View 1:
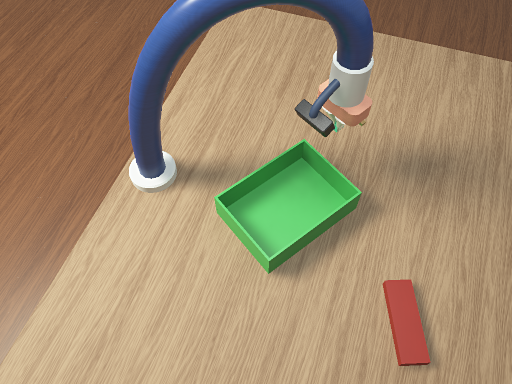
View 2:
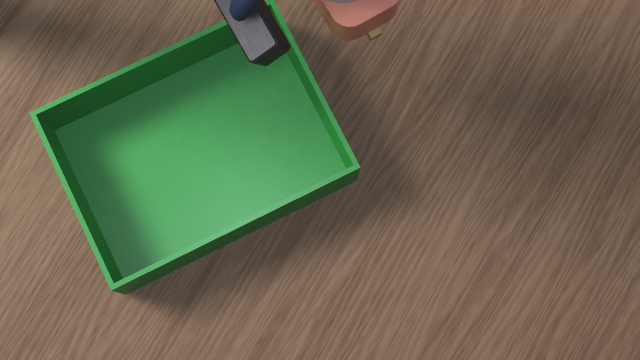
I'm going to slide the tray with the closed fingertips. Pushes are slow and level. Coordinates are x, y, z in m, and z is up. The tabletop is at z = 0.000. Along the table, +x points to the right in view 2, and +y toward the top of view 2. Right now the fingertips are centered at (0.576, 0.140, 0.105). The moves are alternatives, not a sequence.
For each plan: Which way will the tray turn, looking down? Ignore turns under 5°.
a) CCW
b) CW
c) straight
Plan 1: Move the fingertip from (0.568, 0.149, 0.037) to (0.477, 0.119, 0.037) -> a
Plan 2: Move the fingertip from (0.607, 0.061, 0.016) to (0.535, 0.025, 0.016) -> b
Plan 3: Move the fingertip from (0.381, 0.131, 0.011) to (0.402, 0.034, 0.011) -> a
